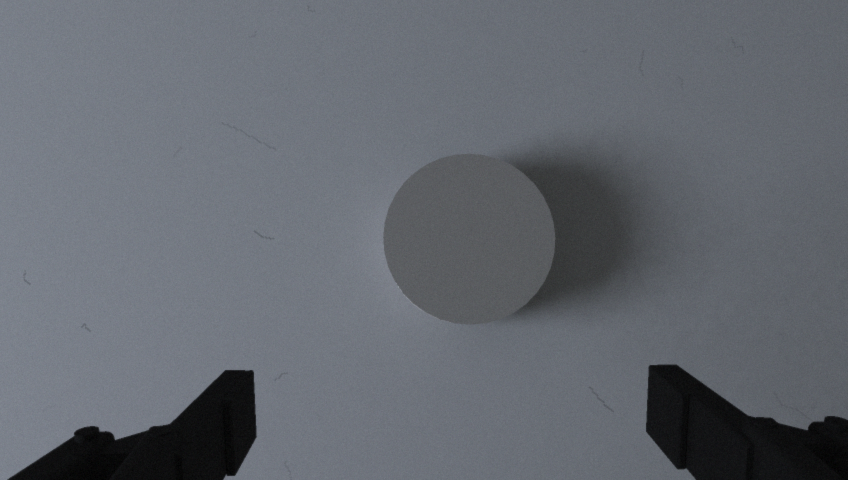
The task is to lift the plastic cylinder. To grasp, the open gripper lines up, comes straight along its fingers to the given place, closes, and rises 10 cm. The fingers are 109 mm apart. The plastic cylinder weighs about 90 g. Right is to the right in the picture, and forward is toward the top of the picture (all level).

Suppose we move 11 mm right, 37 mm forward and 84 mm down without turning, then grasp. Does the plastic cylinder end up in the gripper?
Yes

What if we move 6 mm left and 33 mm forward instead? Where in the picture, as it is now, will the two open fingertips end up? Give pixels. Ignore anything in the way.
(236, 284) and (619, 280)

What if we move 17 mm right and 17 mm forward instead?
(319, 340) and (704, 335)

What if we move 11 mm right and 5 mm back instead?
(294, 420) and (686, 415)

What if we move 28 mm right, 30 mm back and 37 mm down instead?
(367, 479) and (695, 474)
